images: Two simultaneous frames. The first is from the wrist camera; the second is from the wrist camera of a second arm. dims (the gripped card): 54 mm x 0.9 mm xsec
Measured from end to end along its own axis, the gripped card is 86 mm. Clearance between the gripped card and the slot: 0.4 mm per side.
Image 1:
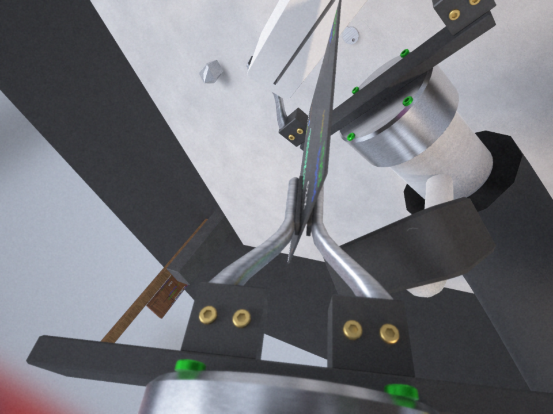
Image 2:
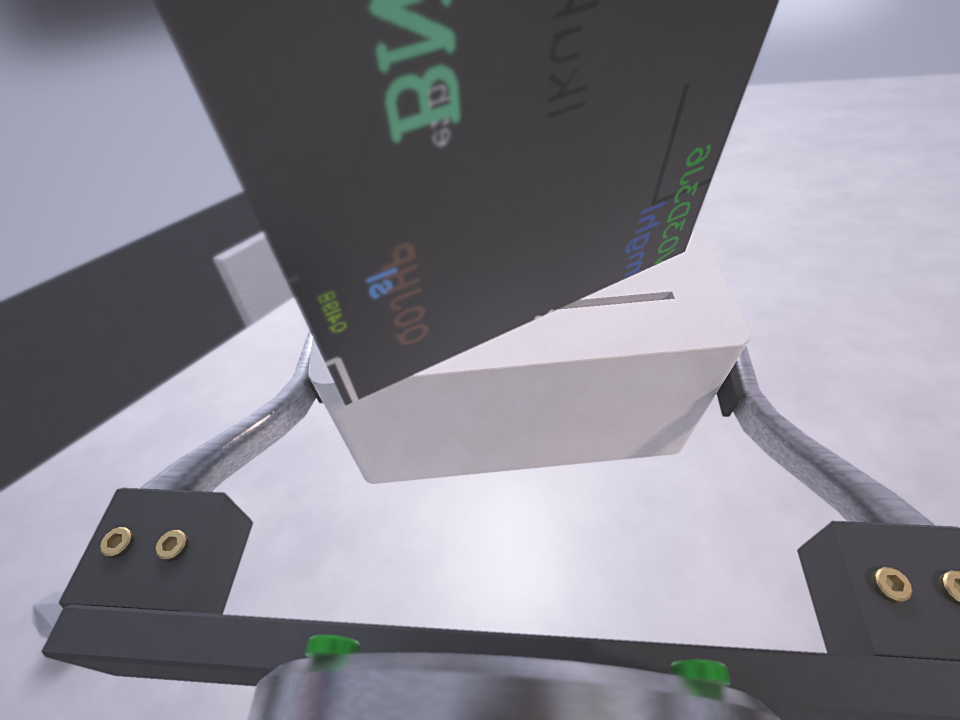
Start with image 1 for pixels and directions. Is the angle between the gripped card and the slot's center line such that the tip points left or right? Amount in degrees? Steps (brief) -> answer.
Tip at [322, 65]
50 mm back along its center line: [313, 144]
If it were straight, that would be at [312, 144]
The difference has a component of 0.5 px right
At about 2.76 px/mm, that's 0.5 / 2.76 = 0.2 mm
Its tail end leans asin(0.2 / 50) = 0° that way
Final answer: 0 deg

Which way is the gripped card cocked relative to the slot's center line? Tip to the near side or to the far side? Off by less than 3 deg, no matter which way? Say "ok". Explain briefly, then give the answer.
Tip at [322, 65]
50 mm back along its center line: [313, 144]
If it were straight, that would be at [312, 144]
The difference has a component of 0.1 px to the near side
At about 2.01 px/mm, that's 0.1 / 2.01 = 0.0 mm
Its tail end leans asin(0.0 / 50) = 0° that way
Final answer: ok

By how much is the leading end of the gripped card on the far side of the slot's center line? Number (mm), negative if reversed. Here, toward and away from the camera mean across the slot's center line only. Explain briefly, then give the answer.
Image 1: tip at [322, 65], slot at [303, 42]
Image 2: tip at [528, 320], slot at [509, 310]
Let g be the gap along the axis, d the offset away from image 1's camera, and s the offset to the right in image 1
s ≈ 10.1 mm
In image 1 it looks 7.4 mm out along the axis: 0.48 g + 0.88 d - 0.06 s = 7.4
In image 2 it looks -1.4 mm out along the axis: 0.65 g - 0.43 d - 0.63 s = -1.4
Solving: g = 10.0 mm, d = 3.6 mm
Final answer: 3.6

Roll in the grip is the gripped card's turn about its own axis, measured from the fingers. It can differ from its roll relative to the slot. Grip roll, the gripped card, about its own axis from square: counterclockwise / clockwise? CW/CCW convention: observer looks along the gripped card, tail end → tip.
clockwise

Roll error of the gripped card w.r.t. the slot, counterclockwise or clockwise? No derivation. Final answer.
counterclockwise

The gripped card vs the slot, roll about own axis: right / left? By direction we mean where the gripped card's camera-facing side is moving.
left
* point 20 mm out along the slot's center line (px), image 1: [298, 67]
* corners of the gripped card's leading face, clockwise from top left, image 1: [338, 3], [340, 3], [311, 110], [309, 109]
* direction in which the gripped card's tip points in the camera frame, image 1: [0.15, -0.82, 0.55]
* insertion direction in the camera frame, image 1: [0.15, -0.82, 0.54]
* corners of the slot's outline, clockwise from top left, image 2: [346, 321], [668, 291], [671, 299], [346, 329]
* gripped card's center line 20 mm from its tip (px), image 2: [536, 202]
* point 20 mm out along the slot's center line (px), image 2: [510, 213]
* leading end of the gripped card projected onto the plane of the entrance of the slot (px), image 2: [526, 361]
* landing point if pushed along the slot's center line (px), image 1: [324, 52]
